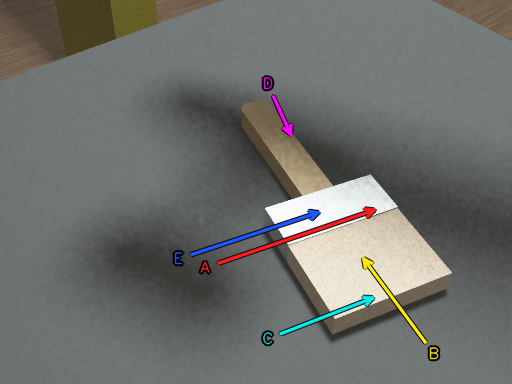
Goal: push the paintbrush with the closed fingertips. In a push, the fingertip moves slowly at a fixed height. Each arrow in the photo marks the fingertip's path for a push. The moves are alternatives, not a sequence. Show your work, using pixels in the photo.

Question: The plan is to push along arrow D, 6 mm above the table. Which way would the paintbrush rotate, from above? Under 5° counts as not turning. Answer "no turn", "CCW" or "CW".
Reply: Center of mass: (328, 213)
Path: (273, 96) to (290, 134)
Looking along the push, its line passes 1 mm right of the center of mass.
That leaves almost no lever to turn it.
Answer: no turn

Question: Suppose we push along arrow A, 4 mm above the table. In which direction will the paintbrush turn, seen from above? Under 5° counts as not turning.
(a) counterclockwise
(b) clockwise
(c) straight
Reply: Center of mass: (328, 213)
Path: (218, 263) to (374, 210)
Looking along the push, its line passes 6 mm right of the center of mass.
Pushing on the right turns it counterclockwise.
Answer: a

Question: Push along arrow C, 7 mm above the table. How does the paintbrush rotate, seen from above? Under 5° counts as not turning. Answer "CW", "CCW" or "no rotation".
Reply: Center of mass: (328, 213)
Path: (280, 333) to (372, 298)
Looking along the push, its line passes 55 mm right of the center of mass.
Pushing on the right turns it counterclockwise.
Answer: CCW
